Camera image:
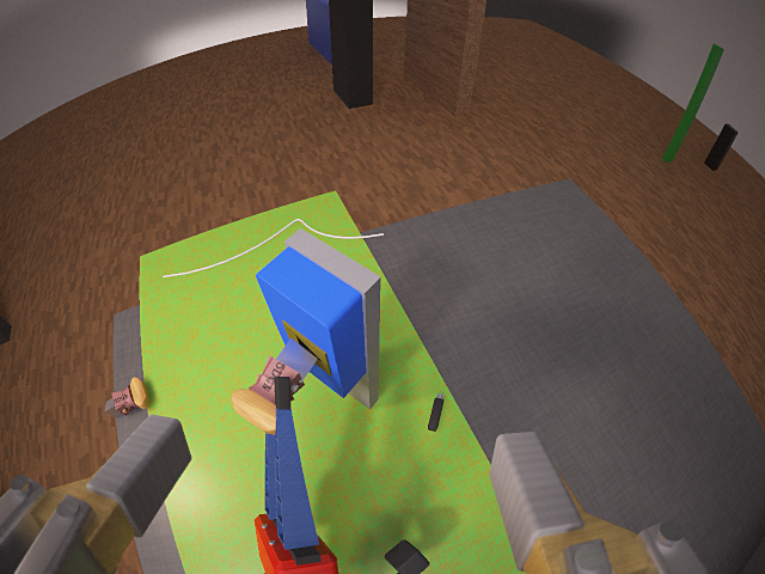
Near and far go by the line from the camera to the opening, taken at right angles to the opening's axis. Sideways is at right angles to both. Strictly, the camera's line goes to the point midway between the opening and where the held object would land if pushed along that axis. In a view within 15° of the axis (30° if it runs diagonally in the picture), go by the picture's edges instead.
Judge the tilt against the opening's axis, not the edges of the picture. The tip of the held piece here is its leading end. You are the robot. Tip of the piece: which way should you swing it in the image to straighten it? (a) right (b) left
a
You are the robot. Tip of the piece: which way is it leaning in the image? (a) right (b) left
b
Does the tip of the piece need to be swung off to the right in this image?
Yes.
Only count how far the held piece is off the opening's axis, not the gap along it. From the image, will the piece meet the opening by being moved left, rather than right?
No
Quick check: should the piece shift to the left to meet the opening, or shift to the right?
It should shift to the right.
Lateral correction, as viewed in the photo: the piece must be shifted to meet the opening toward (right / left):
Right
